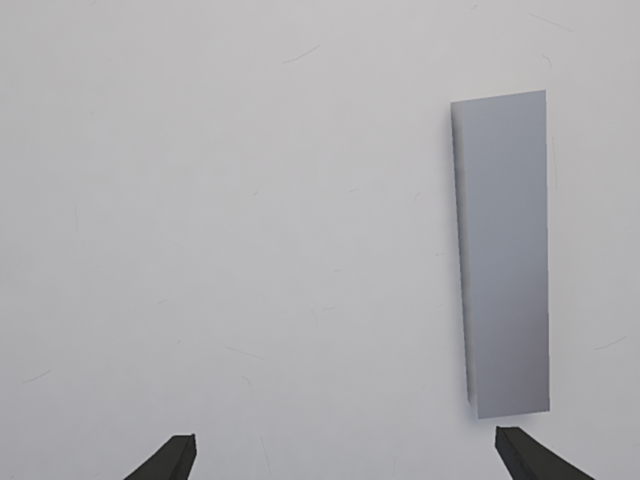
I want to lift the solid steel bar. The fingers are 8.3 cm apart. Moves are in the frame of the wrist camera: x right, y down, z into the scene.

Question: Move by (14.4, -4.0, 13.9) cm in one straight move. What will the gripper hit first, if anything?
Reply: The solid steel bar

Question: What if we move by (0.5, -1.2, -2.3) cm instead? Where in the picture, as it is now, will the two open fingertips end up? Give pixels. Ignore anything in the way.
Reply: (192, 432) and (554, 423)

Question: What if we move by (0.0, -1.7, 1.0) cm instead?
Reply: (205, 372) and (482, 365)

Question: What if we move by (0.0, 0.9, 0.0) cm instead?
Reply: (196, 475) and (494, 467)
